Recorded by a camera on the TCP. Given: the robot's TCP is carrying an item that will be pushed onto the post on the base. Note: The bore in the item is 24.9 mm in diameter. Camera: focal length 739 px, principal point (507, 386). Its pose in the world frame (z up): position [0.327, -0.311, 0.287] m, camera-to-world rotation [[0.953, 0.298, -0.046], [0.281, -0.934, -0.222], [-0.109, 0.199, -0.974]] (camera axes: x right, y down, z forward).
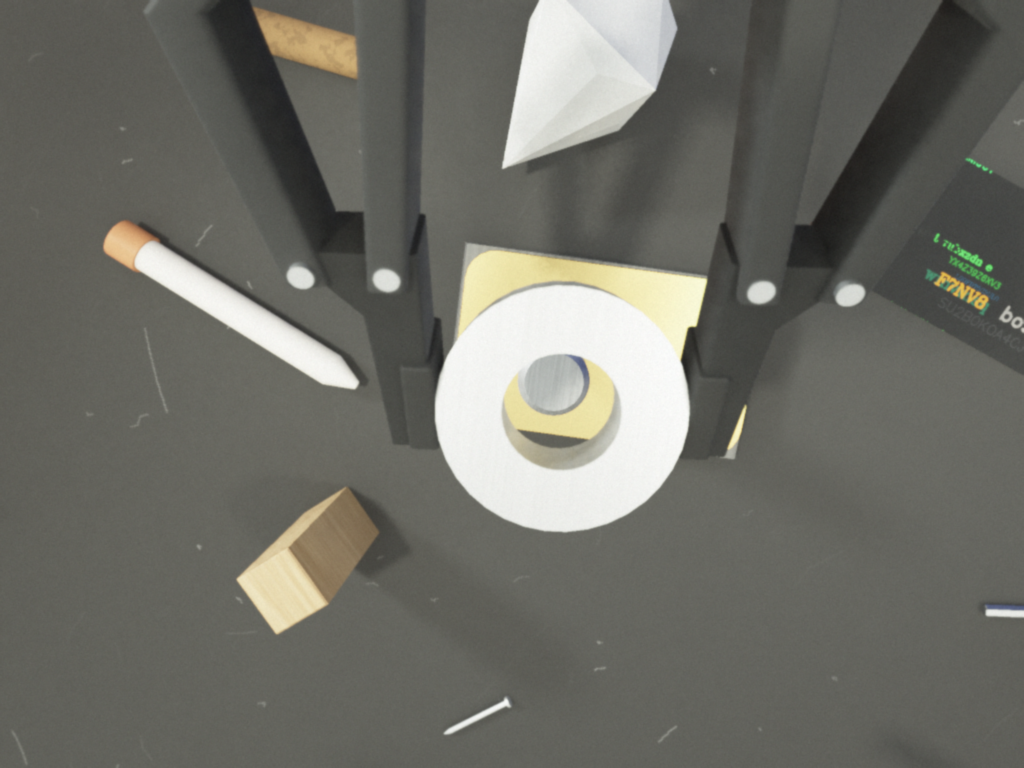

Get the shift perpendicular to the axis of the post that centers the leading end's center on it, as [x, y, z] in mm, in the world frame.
[1.9, -5.7, -0.1]

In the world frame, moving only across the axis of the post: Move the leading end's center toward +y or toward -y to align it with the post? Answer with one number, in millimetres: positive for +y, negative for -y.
-5.7

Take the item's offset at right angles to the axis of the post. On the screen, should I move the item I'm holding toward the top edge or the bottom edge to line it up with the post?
bottom

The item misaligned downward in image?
No

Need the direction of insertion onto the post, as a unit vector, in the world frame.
[-0.08, -0.01, -1.00]

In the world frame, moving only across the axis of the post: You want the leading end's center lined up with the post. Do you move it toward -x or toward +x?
+x

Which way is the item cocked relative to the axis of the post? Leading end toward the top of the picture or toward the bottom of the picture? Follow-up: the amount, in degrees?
0°

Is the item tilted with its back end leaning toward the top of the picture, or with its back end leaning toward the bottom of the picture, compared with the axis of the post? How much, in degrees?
0°
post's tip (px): (553, 382)
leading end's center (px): (558, 395)
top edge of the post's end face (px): (554, 353)
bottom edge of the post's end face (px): (553, 410)
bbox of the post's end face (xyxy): [524, 353, 583, 410]
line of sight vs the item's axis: 13°
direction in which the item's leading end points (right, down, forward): [0.03, -0.21, 0.98]
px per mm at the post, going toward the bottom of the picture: 3.4
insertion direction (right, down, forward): [0.03, -0.21, 0.98]

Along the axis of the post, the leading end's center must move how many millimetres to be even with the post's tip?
Unclear when looking along the axis: about 31 to 53 mm. A look from the side would settle it.
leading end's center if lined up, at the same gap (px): (559, 421)
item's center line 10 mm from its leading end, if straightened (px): (560, 406)
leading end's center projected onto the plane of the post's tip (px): (553, 361)
